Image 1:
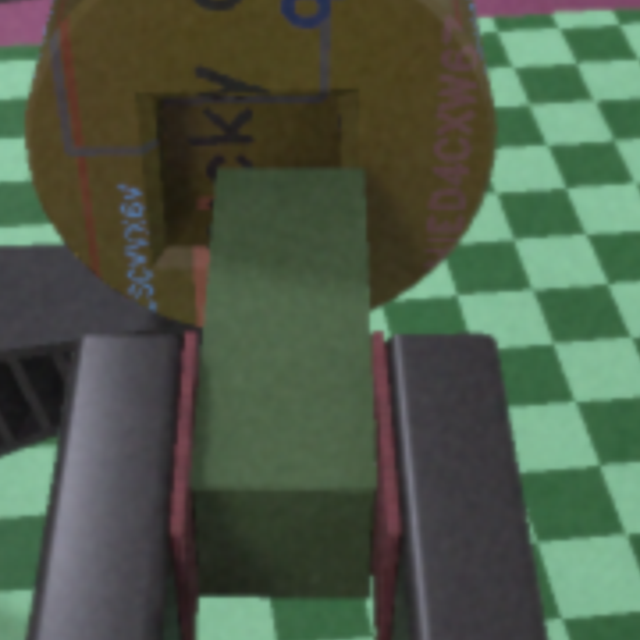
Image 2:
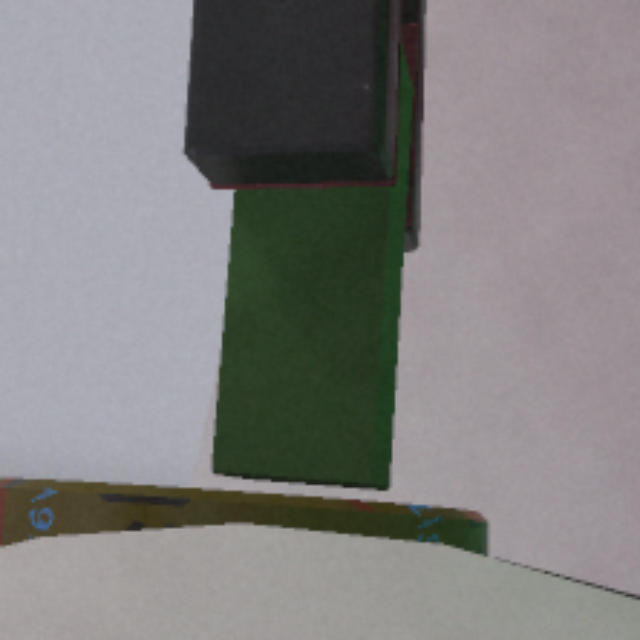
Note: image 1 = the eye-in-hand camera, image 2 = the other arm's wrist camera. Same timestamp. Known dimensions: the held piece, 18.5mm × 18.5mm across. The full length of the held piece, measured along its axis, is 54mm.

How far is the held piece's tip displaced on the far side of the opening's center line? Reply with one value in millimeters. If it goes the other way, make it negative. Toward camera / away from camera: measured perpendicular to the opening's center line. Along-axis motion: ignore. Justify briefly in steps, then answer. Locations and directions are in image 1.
Image 1: tip at [290, 225], opening at [249, 184]
Image 2: tip at [304, 483], opening at [253, 497]
Let g be the gap along the axis, d the offset away from image 1's camera, and s the offset to the right in image 1
s ≈ 5.4 mm
In image 1 it looks 5.1 mm out along the axis: 0.57 g + 0.82 d - 0.02 s = 5.1
In image 2 it looks 2.1 mm out along the axis: 1.0 g - 0.02 s = 2.1
Solving: g = 2.2 mm, d = 4.8 mm
So: +4.8

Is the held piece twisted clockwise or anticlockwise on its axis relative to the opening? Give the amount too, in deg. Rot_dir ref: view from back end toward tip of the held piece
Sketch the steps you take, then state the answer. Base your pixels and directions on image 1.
Across its tip, its midline runs from [219, 224] to [361, 225]
Matched to the opening, that would run from [219, 225] to [361, 225]
So it's rolled about 0°
So: 0°

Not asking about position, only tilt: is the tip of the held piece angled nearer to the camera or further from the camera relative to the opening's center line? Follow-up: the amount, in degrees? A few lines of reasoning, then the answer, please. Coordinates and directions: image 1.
Tip at [290, 225]
50 mm back along its center line: [284, 519]
If it were straight, that would be at [290, 512]
The difference has a component of 7.0 px further from the camera
At about 6.27 px/mm, that's 7.0 / 6.27 = 1.1 mm
Its back end leans asin(1.1 / 50) = 1° that way, so its tip points nearer to the camera
So: 1° nearer

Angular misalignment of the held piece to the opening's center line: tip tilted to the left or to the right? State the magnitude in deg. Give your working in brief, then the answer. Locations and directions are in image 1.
Tip at [290, 225]
50 mm back along its center line: [284, 519]
If it were straight, that would be at [290, 512]
The difference has a component of 6.5 px to the left
At about 9.5 px/mm, that's 6.5 / 9.5 = 0.7 mm
Its back end leans asin(0.7 / 50) = 1° that way, so its tip points to the right
So: 1° right
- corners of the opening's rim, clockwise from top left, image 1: [152, 106], [342, 103], [338, 255], [165, 256]
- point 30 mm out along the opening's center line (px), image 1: [244, 337]
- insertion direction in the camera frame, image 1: [0.02, -0.71, 0.71]
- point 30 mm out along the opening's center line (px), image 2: [268, 249]
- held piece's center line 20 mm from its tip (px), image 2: [315, 320]
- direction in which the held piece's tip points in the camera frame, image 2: [-0.09, 0.98, -0.15]
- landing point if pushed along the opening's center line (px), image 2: [303, 501]
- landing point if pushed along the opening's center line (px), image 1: [290, 214]
